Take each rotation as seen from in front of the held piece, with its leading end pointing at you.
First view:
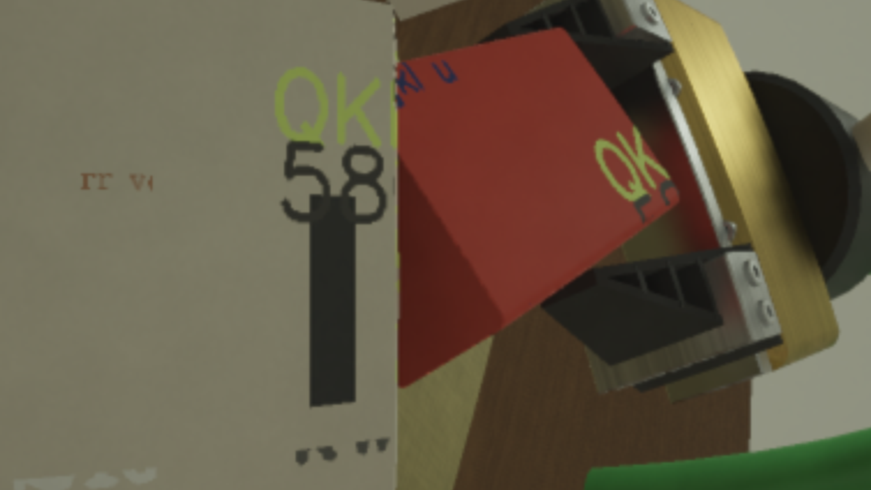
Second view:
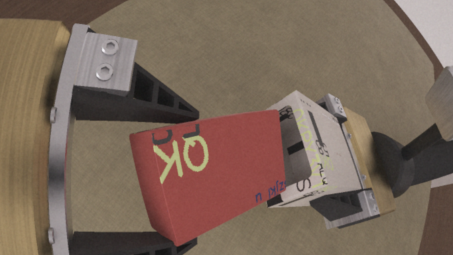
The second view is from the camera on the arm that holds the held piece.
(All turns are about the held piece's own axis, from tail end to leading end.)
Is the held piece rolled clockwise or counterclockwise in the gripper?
counterclockwise

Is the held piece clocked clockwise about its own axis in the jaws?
no
